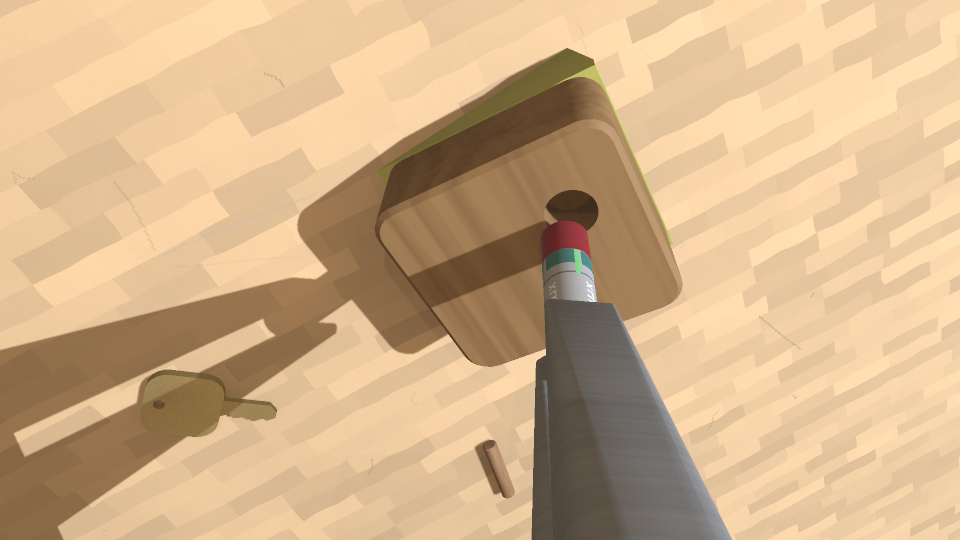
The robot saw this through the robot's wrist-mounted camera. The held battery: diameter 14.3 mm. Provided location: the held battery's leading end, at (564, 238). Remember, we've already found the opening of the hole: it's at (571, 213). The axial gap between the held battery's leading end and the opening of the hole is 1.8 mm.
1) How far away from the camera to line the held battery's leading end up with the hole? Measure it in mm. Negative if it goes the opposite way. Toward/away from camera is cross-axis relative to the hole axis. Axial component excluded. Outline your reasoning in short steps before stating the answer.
Tip at (564, 238), hole at (571, 213)
Gap along the axis ≈ 1.8 mm
Pushed straight in, it lands at (563, 234)
Its miss has a component of 19.9 px farther from the camera
Scale that way ≈ 2.78 px/mm
Offset = 19.9 / 2.78 = 7.2 mm
Answer: -7.2
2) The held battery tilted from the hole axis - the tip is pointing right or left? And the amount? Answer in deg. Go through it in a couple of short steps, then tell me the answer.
Tip at (564, 238)
20 mm back along its center line: (568, 285)
If it were straight, that would be at (569, 278)
The difference has a component of 1.2 px left
At about 3.61 px/mm, that's 1.2 / 3.61 = 0.3 mm
Its back end leans asin(0.3 / 20) = 1° that way, so its tip points right
Answer: 1° right
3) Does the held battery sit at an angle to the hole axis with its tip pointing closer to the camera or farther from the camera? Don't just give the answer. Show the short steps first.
If it were straight, the held battery would be seen about 35° from end-on
It's seen about 42° from end-on
Its back end leans 42 - 35 = 7° farther from the camera, so its tip points closer to the camera
Answer: closer
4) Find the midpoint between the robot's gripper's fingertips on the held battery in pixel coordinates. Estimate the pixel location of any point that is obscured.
(573, 333)
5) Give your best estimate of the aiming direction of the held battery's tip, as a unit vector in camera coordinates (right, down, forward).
[0.03, -0.70, 0.71]
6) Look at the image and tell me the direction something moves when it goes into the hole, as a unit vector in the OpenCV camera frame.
[0.03, -0.61, 0.79]
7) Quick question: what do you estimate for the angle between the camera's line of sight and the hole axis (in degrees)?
33
